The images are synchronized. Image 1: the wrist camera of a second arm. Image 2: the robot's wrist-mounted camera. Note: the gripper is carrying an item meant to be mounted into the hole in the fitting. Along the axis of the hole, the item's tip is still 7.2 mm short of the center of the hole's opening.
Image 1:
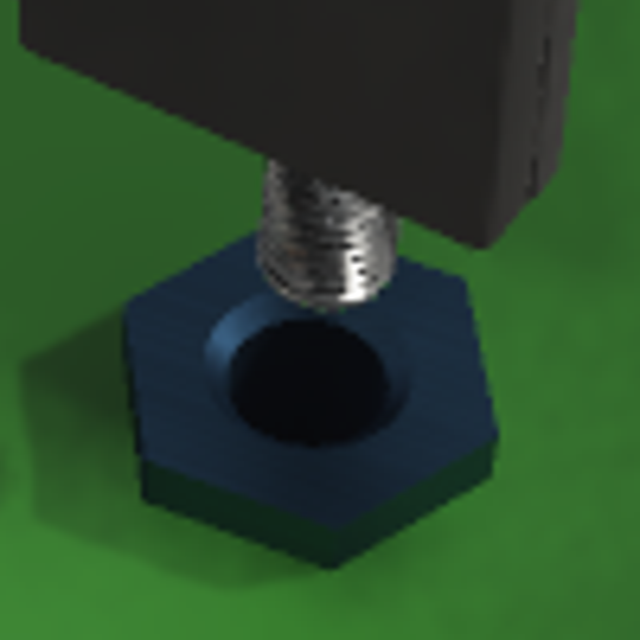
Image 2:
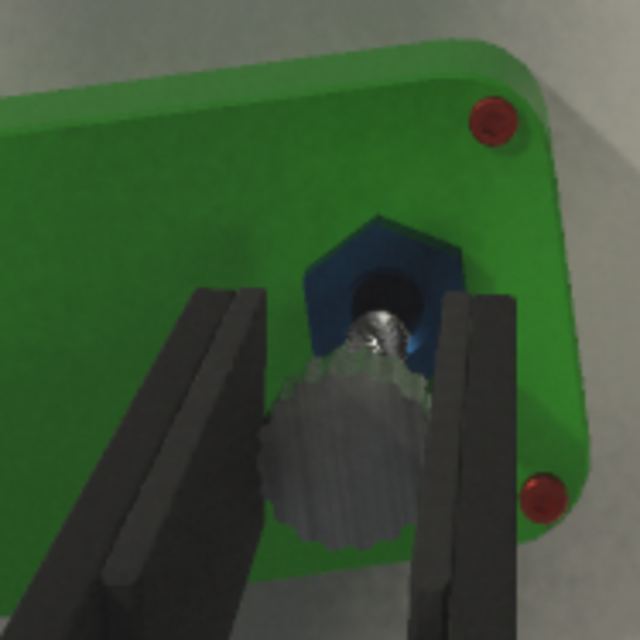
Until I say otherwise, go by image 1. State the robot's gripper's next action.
It's lined up and straight, so push it straight in.
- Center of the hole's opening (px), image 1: (308, 367)
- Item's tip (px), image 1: (325, 260)
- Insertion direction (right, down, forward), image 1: [0.00, 0.57, 0.82]
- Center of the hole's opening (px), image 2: (386, 312)
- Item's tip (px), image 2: (377, 340)
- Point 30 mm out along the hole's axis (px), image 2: (350, 463)
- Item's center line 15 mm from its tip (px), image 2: (359, 414)
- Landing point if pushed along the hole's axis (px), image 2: (385, 311)
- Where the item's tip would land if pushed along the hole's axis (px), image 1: (313, 366)
